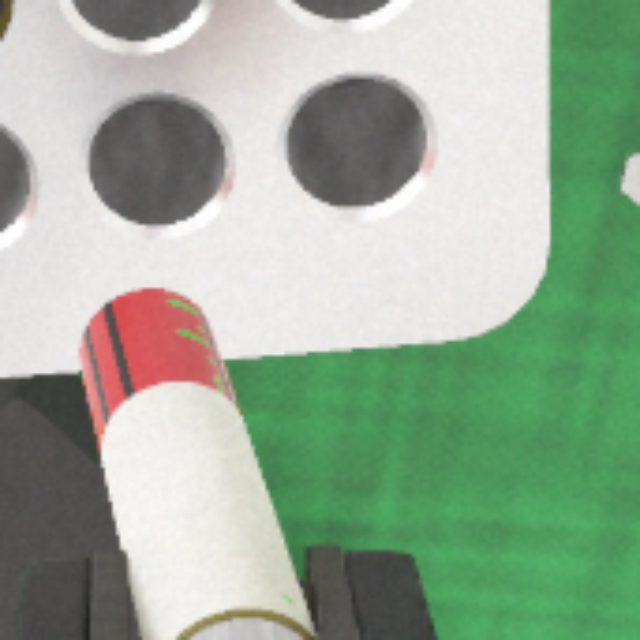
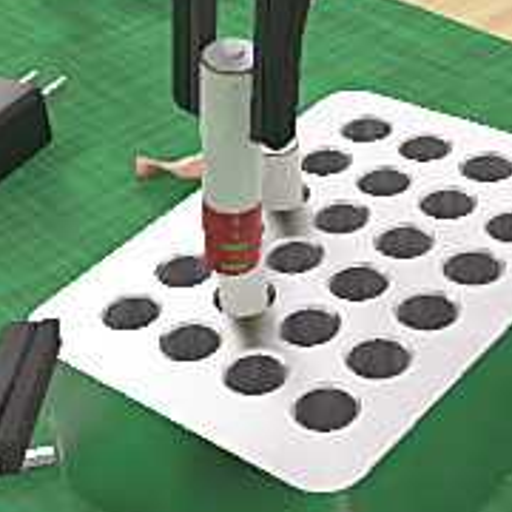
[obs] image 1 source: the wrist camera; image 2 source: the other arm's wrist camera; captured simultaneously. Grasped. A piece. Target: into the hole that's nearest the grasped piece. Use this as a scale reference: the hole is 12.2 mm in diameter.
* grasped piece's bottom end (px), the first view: x=146, y=347
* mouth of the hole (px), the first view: x=156, y=167
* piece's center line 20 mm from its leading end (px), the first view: x=183, y=479
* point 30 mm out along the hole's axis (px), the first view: x=149, y=324
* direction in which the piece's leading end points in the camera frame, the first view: [-0.07, -0.53, 0.84]
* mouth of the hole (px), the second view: x=255, y=371
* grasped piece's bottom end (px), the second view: x=231, y=257
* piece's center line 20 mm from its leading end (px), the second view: x=232, y=172
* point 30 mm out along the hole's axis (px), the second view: x=240, y=252
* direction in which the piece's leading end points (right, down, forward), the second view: [0.03, 0.71, 0.70]
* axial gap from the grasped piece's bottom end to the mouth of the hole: 29.8 mm
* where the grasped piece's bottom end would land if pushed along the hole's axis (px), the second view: x=246, y=376
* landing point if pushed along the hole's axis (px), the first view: x=153, y=189

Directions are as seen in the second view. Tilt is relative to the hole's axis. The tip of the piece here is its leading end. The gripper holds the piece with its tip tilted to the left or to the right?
The tip is tilted to the left.

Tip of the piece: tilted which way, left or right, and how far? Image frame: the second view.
6° to the left

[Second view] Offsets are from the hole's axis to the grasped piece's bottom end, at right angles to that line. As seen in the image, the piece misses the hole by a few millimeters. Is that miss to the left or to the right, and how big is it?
To the left, 1.7 mm

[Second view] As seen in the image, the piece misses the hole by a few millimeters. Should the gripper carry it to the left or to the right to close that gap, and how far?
To the right, 1.7 mm

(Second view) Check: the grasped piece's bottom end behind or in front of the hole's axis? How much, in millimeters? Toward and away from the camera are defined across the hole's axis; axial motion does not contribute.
in front, 1.1 mm

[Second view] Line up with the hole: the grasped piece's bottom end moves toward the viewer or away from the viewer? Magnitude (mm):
away, 1.1 mm

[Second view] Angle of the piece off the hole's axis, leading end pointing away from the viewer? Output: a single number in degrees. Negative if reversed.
+7

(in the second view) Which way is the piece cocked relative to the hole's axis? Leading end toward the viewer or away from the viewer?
away
